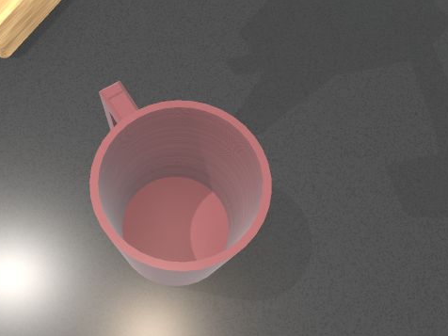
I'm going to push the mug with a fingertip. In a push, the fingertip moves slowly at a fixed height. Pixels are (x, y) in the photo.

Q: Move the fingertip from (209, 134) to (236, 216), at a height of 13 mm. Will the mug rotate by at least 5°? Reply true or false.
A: true
